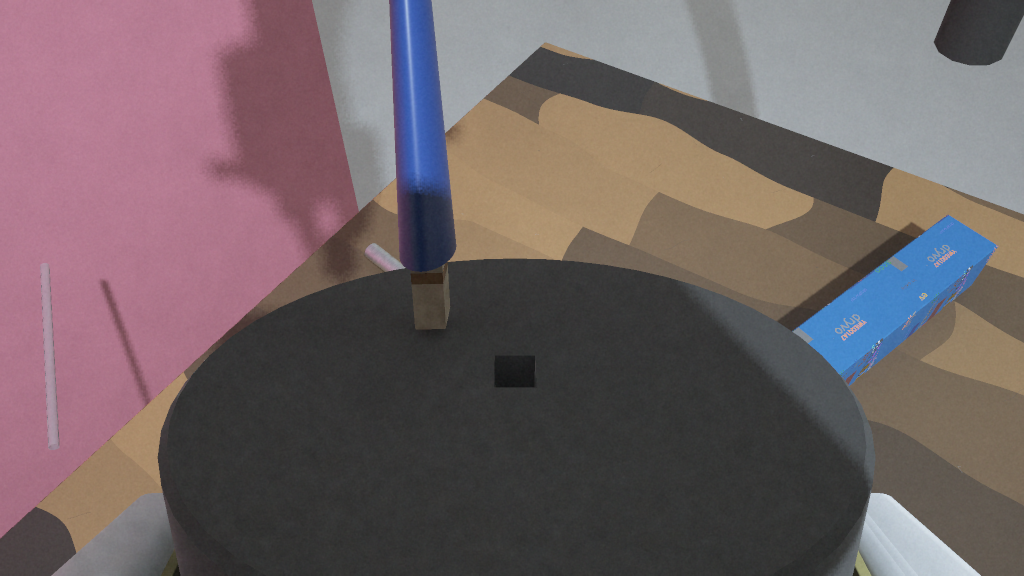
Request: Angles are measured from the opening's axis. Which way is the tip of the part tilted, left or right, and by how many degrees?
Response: Right, 2 degrees
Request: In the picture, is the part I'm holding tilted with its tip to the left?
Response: No
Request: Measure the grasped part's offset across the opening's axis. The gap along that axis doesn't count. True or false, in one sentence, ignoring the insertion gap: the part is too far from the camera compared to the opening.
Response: True, it is too far from the camera.
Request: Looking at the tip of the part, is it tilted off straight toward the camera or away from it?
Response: Toward
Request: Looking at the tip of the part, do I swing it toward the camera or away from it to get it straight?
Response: Away
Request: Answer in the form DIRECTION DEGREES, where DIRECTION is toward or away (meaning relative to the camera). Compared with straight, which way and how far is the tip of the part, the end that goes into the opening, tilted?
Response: toward 2
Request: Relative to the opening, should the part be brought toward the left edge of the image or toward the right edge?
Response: It should be brought toward the right edge.
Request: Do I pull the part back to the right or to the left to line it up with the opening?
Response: right
